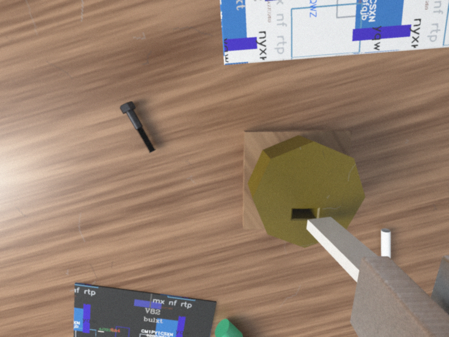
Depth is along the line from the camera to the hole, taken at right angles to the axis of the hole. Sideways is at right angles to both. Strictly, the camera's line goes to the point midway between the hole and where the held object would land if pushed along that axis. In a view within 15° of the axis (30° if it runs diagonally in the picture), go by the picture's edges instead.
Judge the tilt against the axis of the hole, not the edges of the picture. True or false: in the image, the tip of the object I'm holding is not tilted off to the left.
False

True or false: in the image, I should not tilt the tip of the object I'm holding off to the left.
True

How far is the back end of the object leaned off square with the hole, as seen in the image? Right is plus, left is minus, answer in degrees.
6°

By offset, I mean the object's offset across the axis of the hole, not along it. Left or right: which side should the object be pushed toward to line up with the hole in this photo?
left

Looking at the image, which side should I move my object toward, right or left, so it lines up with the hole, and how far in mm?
Left, 2 mm

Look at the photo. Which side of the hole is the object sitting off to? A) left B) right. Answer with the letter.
B

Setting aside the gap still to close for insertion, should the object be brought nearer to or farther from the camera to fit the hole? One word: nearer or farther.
nearer

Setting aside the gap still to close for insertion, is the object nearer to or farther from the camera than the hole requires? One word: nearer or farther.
farther

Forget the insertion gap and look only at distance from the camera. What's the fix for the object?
Move it toward the camera.

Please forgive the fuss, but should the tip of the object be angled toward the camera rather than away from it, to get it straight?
No

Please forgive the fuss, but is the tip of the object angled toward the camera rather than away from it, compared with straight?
Yes
